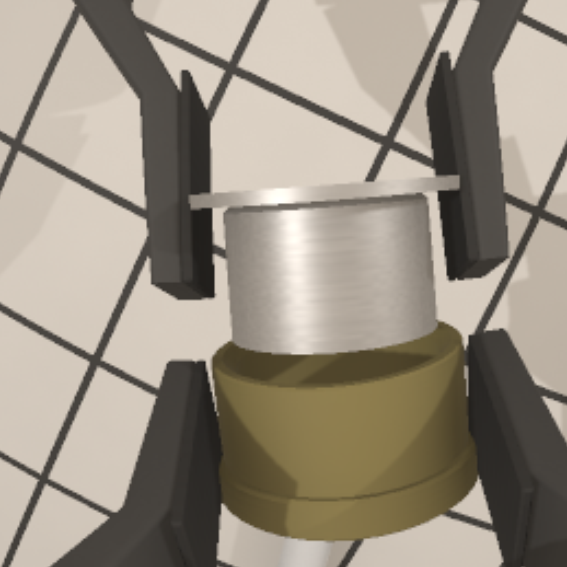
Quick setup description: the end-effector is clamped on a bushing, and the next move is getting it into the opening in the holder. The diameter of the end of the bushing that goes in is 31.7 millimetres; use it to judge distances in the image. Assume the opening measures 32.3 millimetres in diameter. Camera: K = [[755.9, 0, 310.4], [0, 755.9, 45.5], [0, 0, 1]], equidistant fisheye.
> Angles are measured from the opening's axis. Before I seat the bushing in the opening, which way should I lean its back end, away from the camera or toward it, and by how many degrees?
Toward the camera, by 5 degrees.
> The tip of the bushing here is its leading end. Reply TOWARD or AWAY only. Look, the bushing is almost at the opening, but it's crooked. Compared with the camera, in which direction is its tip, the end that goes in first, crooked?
TOWARD
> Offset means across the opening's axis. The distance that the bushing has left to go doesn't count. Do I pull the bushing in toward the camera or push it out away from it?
Push it out away from the camera, 2.6 mm.
